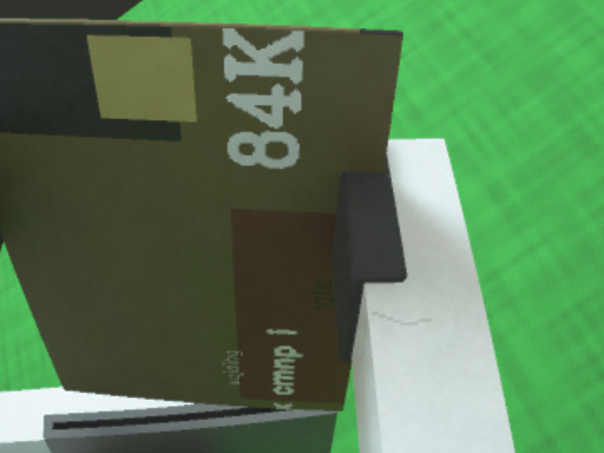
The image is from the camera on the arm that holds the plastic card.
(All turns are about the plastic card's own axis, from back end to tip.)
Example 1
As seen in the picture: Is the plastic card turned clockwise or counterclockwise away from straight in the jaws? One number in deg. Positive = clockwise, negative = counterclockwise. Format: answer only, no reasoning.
4
